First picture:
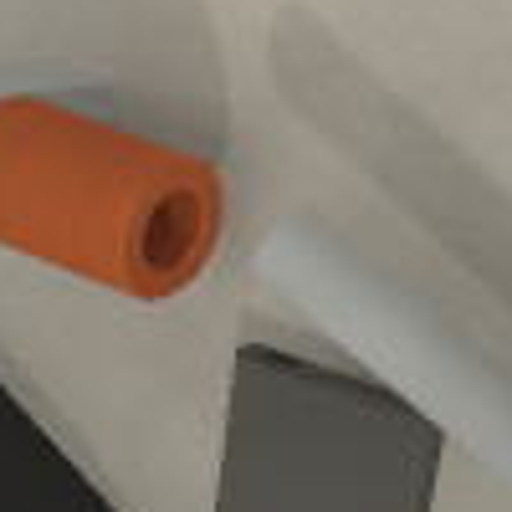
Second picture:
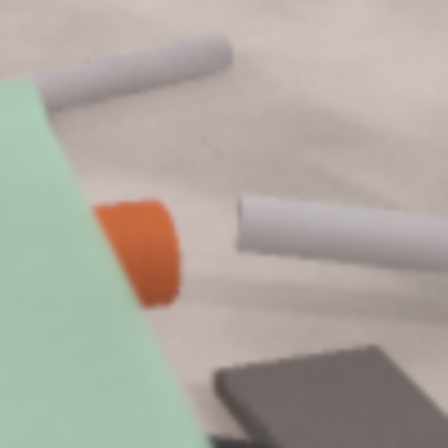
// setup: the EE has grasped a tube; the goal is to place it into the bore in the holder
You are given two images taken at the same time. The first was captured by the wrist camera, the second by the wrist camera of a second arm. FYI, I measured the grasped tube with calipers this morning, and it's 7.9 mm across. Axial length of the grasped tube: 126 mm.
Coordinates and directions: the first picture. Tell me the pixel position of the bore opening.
[176, 231]
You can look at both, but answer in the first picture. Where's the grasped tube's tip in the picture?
[283, 240]
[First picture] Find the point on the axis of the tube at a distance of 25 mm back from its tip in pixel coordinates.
[493, 414]
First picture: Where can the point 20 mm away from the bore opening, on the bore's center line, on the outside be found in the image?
[359, 301]
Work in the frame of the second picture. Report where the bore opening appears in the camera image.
[163, 251]
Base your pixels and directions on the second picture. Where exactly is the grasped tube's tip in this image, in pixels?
[238, 223]
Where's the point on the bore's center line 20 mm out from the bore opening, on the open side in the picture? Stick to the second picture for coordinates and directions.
[302, 236]
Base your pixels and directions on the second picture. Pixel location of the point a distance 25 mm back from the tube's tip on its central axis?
[425, 243]
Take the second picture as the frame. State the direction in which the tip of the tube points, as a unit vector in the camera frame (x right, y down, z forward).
[-0.99, -0.10, 0.13]
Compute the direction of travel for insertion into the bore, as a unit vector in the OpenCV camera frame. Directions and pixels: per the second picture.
[-0.97, 0.08, -0.21]
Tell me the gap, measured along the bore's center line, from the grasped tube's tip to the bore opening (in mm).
12.1 mm
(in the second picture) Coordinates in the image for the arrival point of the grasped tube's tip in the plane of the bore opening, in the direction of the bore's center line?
[155, 232]
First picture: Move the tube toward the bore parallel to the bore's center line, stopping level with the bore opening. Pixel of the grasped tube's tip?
[172, 198]
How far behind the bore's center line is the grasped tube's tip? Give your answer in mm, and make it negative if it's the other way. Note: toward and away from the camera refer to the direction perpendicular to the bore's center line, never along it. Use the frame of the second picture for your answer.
2.5
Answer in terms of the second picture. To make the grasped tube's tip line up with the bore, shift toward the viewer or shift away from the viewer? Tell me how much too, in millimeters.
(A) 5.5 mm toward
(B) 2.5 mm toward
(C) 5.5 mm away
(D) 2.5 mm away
B
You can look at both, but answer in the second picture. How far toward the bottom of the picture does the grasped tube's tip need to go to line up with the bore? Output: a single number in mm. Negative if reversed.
2.7
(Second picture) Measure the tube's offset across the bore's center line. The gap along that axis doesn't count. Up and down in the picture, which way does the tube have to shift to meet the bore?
Down
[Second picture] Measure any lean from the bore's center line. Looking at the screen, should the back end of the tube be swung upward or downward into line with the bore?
upward
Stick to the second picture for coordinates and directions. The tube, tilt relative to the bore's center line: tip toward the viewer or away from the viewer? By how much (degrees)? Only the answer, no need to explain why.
away, 18°
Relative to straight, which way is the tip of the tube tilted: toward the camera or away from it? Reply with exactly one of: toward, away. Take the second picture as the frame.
away
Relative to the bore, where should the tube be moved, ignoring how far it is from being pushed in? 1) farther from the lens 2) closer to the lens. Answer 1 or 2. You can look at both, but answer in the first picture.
1
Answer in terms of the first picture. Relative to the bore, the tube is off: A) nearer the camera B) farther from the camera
A
